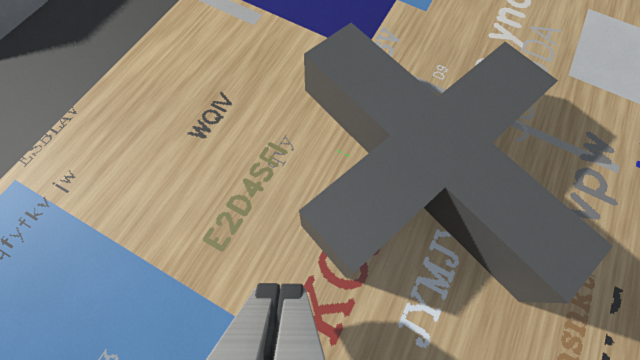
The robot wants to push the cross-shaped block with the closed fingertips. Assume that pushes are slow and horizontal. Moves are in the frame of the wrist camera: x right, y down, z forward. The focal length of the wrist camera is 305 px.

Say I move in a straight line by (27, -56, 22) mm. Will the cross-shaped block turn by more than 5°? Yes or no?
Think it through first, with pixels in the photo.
The push goes from (281, 295) to (355, 134).
In the photo, it goes mostly up.
The center of mass is at (429, 153). Projected to the push's height, it's at (435, 146).
The push's line passes left of the center of mass.
Pushing up, left of the center of mass, turns it clockwise.
Answer: Yes

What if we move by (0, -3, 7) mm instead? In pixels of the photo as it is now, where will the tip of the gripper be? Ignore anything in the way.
(283, 279)
